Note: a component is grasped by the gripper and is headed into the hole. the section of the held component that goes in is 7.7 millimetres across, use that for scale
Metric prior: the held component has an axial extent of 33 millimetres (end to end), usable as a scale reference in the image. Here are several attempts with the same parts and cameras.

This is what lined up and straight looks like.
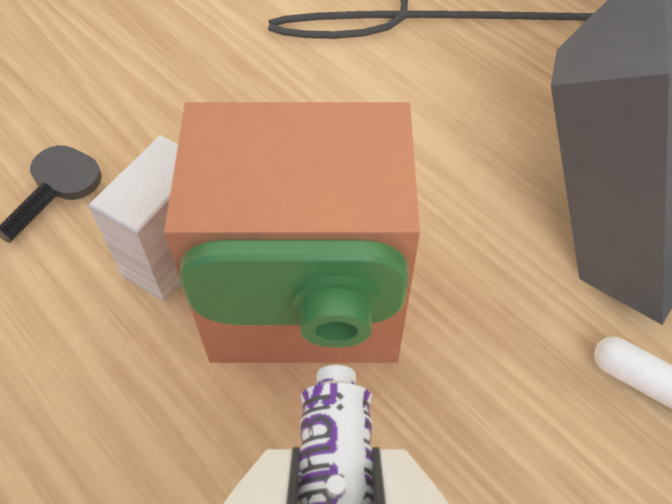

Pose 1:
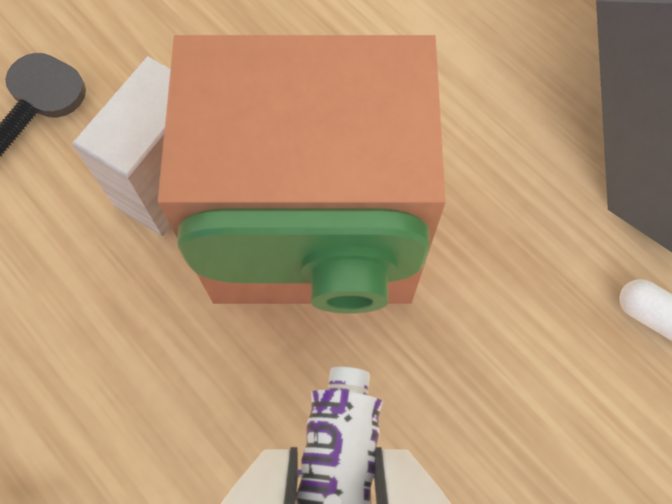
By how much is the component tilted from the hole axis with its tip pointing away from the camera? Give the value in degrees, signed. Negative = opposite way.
-1
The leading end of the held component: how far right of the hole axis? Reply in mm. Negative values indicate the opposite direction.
0.0
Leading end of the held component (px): (350, 370)
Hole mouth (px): (349, 302)
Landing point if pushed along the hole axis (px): (349, 313)

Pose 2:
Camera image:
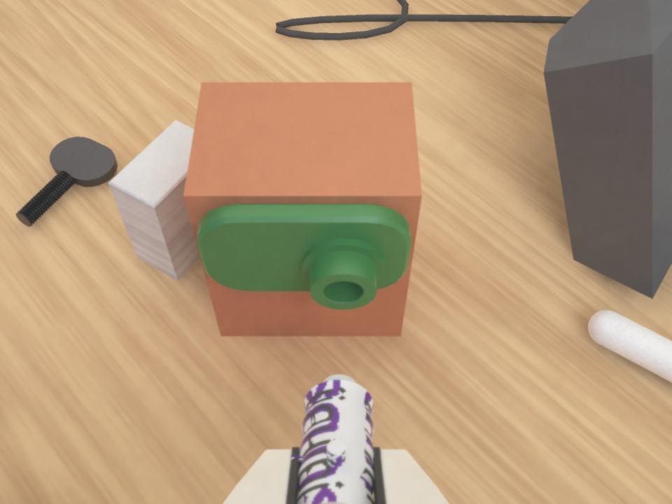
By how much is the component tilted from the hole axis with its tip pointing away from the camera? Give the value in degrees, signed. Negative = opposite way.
21
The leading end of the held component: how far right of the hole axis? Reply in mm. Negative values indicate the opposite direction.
-0.9
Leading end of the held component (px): (339, 387)
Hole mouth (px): (343, 292)
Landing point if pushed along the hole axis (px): (339, 302)

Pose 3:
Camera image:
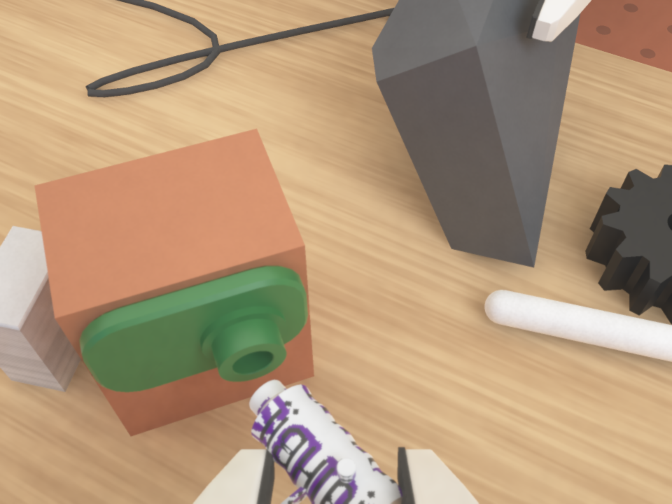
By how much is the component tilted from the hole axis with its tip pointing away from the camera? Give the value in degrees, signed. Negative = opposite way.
1
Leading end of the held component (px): (264, 394)
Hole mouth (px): (253, 363)
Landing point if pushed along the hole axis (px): (251, 354)
